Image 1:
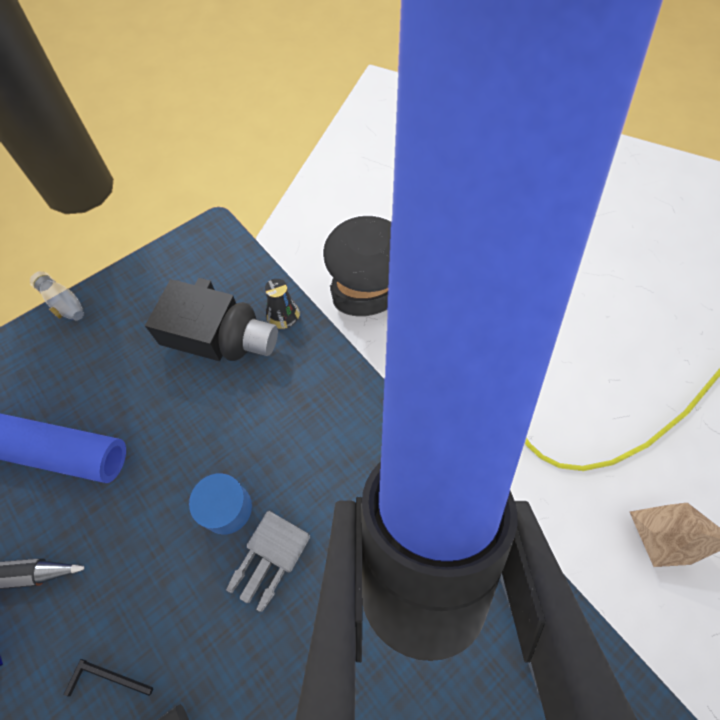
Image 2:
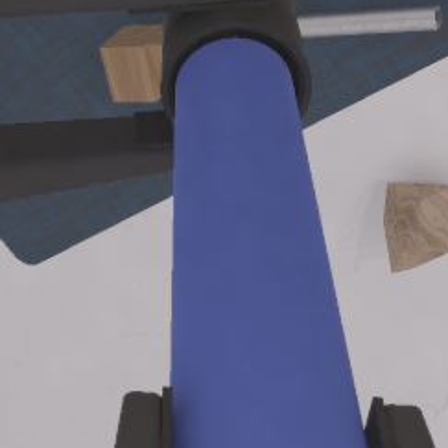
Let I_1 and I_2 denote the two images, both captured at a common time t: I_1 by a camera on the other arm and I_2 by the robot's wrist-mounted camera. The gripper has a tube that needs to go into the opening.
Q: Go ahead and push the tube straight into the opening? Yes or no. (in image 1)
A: Yes. It's lined up and straight, so push it straight in.
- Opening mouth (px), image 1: (438, 502)
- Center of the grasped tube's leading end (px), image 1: (439, 504)
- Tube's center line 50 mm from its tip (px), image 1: (469, 324)
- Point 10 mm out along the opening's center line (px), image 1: (443, 475)
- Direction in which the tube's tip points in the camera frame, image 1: [0.00, 0.77, 0.64]
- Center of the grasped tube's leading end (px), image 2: (233, 90)
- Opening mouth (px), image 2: (236, 90)
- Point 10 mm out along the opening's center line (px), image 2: (238, 111)
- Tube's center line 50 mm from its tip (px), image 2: (245, 220)
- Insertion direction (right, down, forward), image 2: [0.02, -0.52, 0.85]
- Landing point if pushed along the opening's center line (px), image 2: (233, 90)
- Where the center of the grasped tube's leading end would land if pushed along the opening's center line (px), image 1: (439, 504)
